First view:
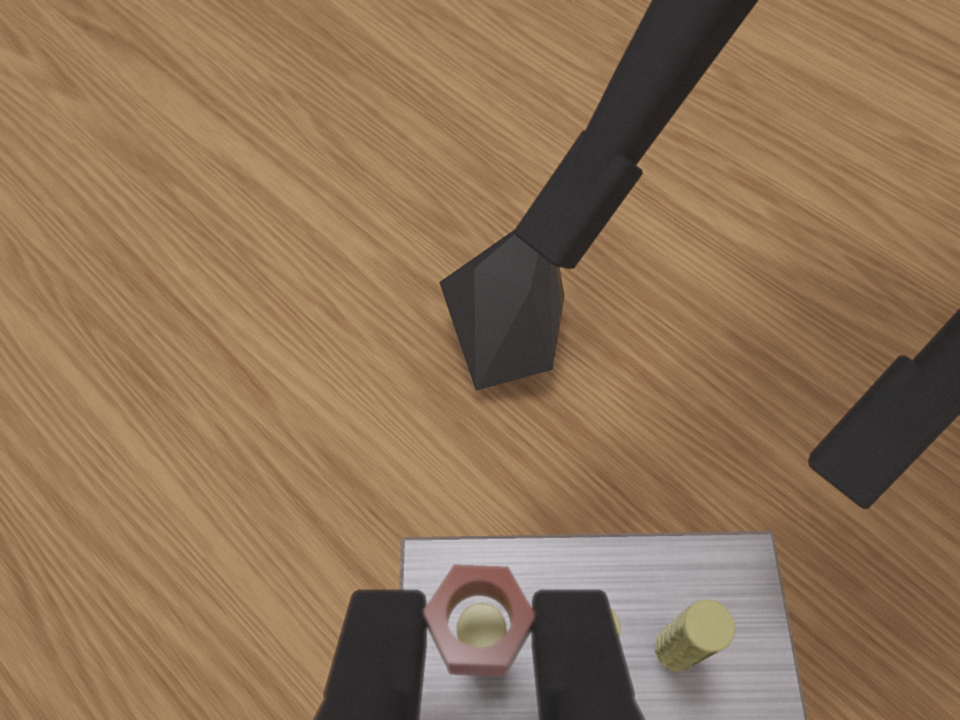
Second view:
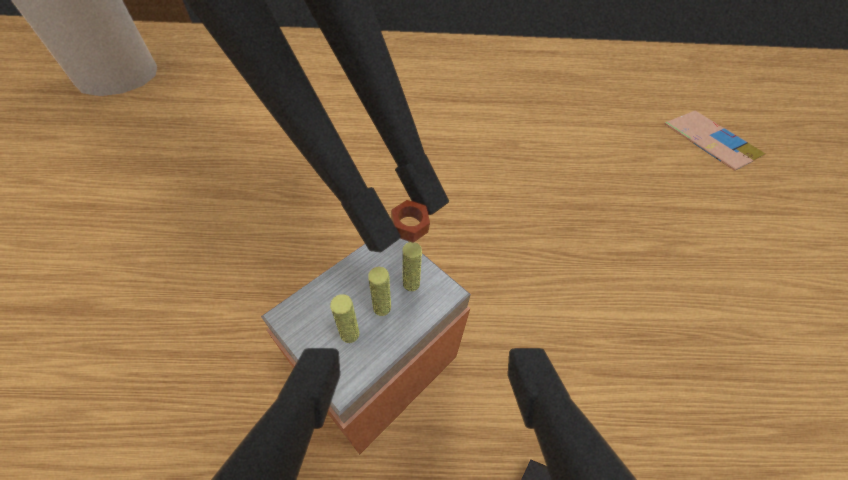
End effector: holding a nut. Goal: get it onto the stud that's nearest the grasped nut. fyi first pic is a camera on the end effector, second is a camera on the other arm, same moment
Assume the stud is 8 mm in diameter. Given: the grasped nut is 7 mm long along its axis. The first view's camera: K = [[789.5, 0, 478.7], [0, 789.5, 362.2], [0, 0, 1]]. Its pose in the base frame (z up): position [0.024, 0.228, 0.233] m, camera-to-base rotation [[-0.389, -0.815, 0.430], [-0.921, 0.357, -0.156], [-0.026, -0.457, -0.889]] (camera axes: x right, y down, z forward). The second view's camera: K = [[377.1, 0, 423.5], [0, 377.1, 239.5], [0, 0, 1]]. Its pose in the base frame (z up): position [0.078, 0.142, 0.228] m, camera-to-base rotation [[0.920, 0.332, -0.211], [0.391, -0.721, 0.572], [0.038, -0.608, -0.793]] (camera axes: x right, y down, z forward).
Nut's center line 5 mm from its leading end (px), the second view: [410, 218]
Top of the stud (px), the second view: [412, 249]
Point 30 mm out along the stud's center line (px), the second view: [413, 196]
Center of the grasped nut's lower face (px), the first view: [479, 627]
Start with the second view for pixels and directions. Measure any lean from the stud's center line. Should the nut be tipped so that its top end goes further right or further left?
left
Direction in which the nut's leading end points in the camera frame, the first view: [0.00, 0.55, 0.83]
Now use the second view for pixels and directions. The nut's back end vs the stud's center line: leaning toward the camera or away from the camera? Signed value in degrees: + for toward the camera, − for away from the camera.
+6
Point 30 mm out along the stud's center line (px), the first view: [475, 588]
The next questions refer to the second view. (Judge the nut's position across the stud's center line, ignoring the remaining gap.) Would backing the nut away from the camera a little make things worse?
Yes
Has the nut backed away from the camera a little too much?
Yes
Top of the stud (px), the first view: [481, 628]
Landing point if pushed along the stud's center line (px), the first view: [481, 640]
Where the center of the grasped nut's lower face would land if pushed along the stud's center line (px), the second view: [409, 246]
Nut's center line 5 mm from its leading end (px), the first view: [479, 617]
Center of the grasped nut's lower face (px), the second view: [409, 226]
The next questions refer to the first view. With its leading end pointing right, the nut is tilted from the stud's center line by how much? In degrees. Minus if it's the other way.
-1
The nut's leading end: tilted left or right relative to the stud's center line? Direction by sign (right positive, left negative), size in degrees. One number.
-1
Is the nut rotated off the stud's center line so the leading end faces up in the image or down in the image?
Down
